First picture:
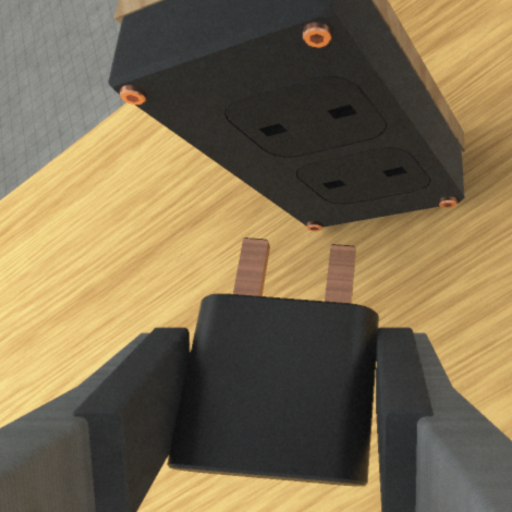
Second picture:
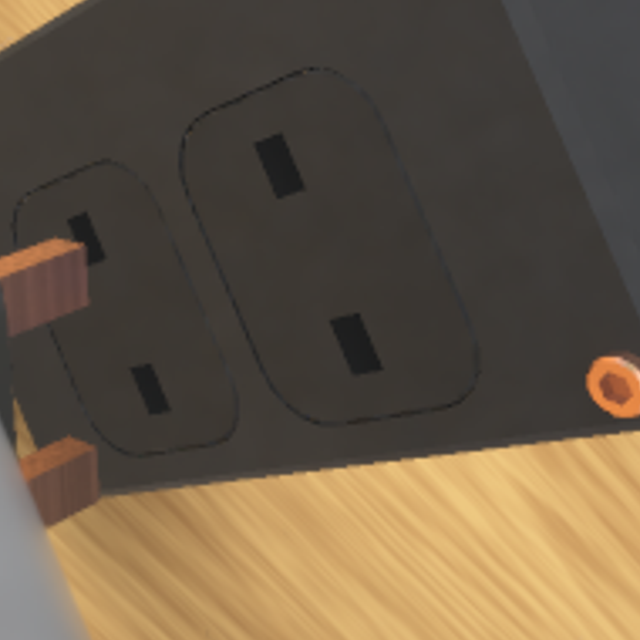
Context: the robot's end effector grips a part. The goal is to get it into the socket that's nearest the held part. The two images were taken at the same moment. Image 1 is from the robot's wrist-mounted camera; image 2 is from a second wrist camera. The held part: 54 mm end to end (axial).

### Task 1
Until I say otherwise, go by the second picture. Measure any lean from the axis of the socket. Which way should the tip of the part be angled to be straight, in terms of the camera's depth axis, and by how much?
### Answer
Toward the camera, 5°
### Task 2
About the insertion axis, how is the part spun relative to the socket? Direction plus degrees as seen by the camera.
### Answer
CW 25°
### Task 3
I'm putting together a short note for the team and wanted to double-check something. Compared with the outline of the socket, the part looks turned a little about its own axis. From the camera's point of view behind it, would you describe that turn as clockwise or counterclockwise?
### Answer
Clockwise
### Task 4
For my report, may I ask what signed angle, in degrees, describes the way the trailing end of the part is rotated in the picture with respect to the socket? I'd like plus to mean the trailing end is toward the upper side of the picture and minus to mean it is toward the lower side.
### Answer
+2°
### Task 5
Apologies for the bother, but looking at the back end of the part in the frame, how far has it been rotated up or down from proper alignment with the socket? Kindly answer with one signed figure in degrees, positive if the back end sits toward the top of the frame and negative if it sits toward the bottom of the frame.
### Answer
+2°
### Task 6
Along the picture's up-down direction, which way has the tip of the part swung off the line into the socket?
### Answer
Downward
